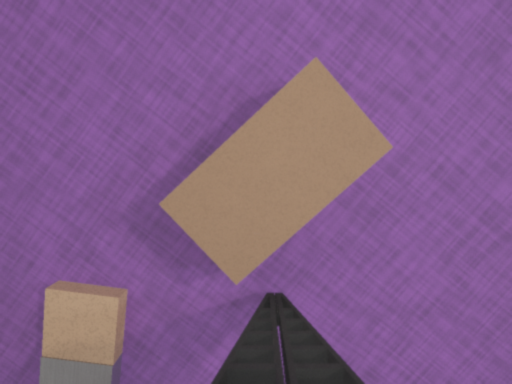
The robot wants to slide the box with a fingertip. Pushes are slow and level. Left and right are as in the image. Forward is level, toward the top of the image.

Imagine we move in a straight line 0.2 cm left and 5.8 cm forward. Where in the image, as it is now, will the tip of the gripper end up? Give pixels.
[271, 207]

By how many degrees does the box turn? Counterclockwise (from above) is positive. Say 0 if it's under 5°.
-20

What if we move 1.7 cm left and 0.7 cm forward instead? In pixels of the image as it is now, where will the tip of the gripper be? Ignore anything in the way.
[247, 287]
